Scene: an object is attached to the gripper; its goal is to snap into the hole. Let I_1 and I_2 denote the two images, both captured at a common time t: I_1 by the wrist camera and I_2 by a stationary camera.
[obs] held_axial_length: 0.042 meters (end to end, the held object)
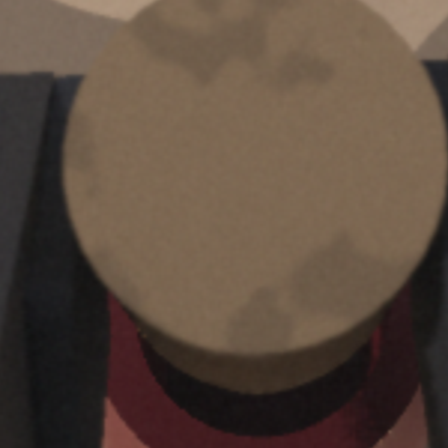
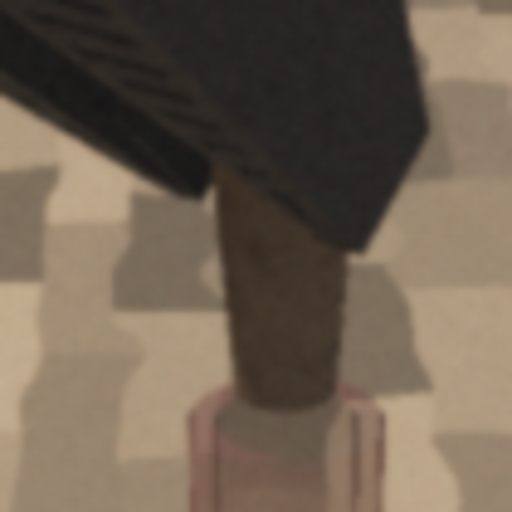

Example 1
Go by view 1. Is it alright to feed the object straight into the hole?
Yes. It's lined up and straight, so slide it straight in.

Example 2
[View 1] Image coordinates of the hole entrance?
[262, 304]

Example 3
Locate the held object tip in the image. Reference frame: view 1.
[260, 296]

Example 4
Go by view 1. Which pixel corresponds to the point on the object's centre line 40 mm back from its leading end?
[256, 164]

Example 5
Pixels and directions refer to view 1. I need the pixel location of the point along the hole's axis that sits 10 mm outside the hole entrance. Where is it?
[262, 281]

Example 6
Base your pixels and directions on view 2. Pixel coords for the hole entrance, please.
[286, 419]

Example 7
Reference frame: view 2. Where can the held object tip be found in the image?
[285, 388]

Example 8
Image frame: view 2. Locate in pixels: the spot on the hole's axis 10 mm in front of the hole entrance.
[286, 331]

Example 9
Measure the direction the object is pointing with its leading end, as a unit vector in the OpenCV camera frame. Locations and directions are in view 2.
[-0.03, 0.86, 0.51]

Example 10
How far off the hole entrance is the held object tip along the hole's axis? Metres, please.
0.0036 m

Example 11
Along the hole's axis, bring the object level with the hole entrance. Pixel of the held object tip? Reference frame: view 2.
[285, 419]

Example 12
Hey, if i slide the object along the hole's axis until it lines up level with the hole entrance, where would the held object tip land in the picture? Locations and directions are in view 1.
[260, 304]
